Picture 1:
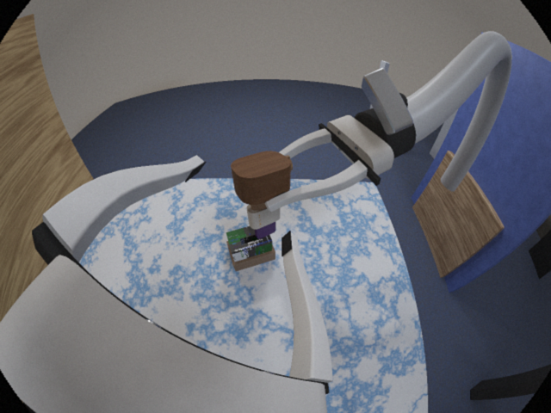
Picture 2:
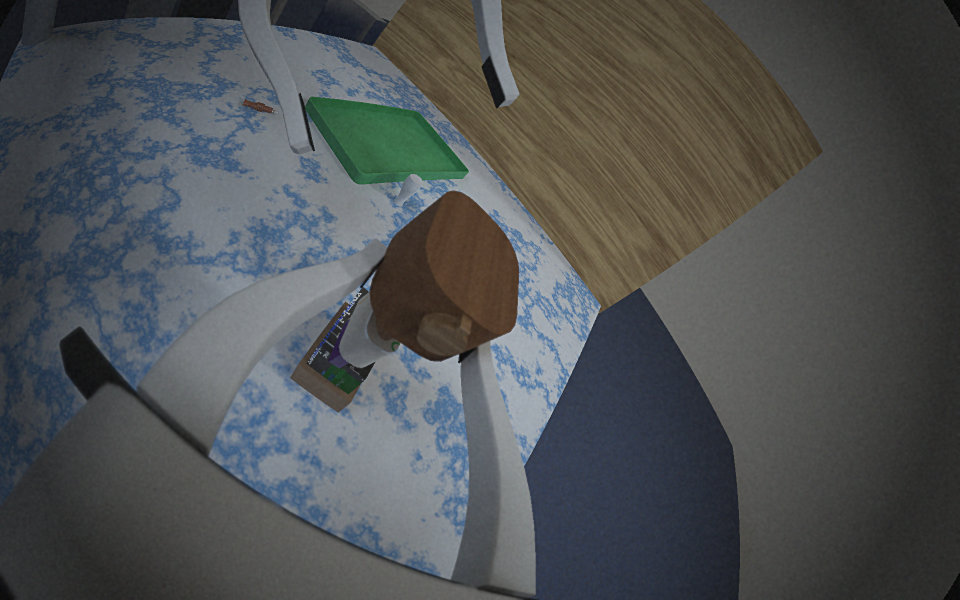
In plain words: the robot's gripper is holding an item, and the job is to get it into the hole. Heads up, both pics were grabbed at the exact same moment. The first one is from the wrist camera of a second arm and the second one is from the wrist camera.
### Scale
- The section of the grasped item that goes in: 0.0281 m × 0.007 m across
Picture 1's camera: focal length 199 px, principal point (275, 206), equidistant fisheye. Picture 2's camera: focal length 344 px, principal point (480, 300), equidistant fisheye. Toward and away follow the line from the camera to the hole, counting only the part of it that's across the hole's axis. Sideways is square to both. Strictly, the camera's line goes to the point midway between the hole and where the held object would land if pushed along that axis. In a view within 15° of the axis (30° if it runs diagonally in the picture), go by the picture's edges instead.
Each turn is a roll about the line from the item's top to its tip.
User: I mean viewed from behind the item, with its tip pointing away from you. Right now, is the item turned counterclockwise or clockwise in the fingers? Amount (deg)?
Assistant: 10.0° counterclockwise
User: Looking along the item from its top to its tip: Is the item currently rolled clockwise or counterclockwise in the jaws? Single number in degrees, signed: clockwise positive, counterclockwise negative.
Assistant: -10.0
